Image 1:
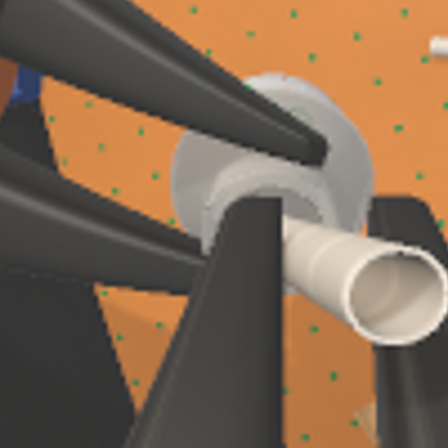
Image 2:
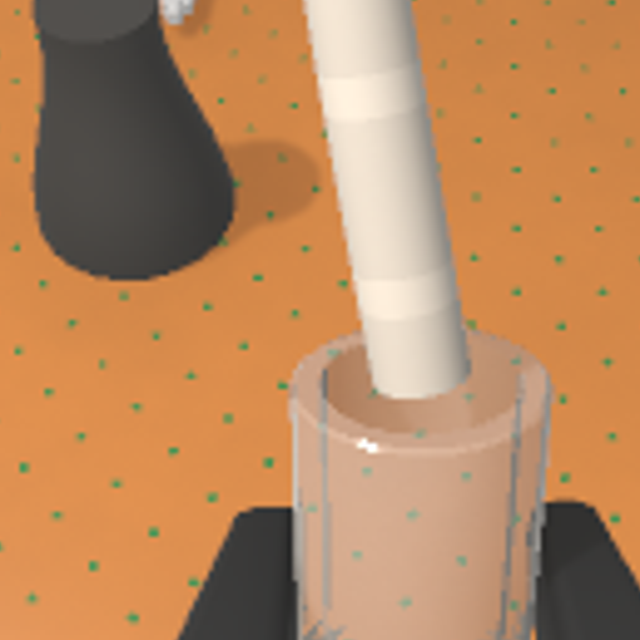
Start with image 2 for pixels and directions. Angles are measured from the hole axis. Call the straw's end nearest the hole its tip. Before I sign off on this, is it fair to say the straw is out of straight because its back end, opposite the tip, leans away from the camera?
Yes
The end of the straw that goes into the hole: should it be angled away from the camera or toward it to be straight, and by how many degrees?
Away from the camera, 4°
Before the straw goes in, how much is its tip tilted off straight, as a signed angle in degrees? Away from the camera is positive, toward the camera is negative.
-4°
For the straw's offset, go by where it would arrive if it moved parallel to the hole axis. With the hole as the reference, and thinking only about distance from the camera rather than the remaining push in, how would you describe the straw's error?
Closer to the camera than the target
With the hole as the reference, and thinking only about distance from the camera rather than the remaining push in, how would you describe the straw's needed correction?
Further from the camera
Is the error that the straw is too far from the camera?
No
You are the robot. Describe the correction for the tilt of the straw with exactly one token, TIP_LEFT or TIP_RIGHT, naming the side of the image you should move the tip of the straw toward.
TIP_LEFT
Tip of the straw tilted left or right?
Right
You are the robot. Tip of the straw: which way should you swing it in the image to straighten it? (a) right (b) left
b
